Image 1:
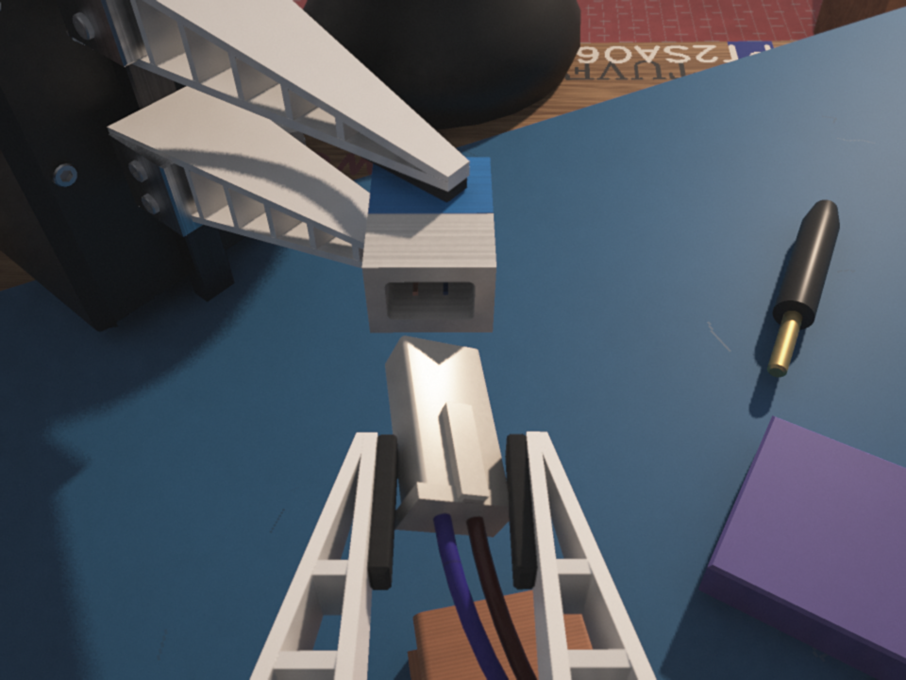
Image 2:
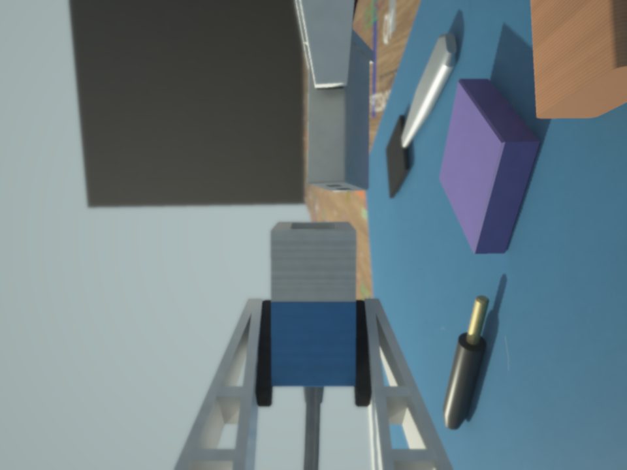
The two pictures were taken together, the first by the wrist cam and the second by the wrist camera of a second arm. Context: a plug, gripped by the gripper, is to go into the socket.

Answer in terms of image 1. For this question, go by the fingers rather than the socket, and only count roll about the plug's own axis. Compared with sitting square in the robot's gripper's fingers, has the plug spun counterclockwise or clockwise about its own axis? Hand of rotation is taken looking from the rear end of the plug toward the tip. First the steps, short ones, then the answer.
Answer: Across its tip, its midline runs from [392, 349] to [469, 363]
Square in the fingers, that would run from [389, 361] to [473, 351]
So it's rolled about 25° clockwise
So: Clockwise

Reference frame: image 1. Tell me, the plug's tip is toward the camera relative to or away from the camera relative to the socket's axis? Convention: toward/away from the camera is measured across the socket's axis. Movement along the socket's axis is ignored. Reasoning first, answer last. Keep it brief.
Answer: Image 1: tip at [431, 356], socket at [430, 301]
Image 2: tip at [339, 187], socket at [313, 225]
Let g be the gap along the axis, d the offset away from image 1's camera, and s the offset to the right in image 1
s ≈ 0.3 mm
In image 1 it looks 7.4 mm out along the axis: 0.72 g + 0.69 d = 7.4
In image 2 it looks 4.2 mm across the axis (right is positive): 1.0 d + 0.04 s = 4.2
Solving: g = 6.3 mm, d = 4.2 mm
So: Away

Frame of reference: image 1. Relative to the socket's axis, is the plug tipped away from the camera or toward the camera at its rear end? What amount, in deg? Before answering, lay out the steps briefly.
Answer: If it were straight, the plug would be seen about 50° from end-on
It's seen about 51° from end-on
Its rear end leans 51 - 50 = 1° away from the camera, so its tip points toward the camera
So: Away, 1°

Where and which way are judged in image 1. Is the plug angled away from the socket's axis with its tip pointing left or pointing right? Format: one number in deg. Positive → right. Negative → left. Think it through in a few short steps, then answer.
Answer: Tip at [431, 356]
20 mm back along its center line: [453, 486]
If it were straight, that would be at [429, 486]
The difference has a component of 24.0 px right
At about 8.45 px/mm, that's 24.0 / 8.45 = 2.8 mm
Its rear end leans asin(2.8 / 20) = 8° that way, so its tip points left
So: -8

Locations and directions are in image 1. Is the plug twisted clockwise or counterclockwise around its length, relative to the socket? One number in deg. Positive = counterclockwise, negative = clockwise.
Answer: -25
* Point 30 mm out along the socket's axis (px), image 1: [426, 497]
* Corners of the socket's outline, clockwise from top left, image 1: [384, 282], [475, 281], [474, 319], [387, 319]
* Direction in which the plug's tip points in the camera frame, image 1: [-0.15, -0.75, 0.64]
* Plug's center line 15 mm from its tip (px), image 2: [339, 96]
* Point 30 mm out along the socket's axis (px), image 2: [313, 37]
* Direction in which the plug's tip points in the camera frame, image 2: [-0.01, 1.00, -0.04]
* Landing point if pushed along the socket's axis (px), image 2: [338, 225]
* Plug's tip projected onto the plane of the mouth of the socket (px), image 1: [432, 322]

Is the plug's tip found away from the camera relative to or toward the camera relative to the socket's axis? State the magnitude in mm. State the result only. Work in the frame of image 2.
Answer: Away, 0.2 mm
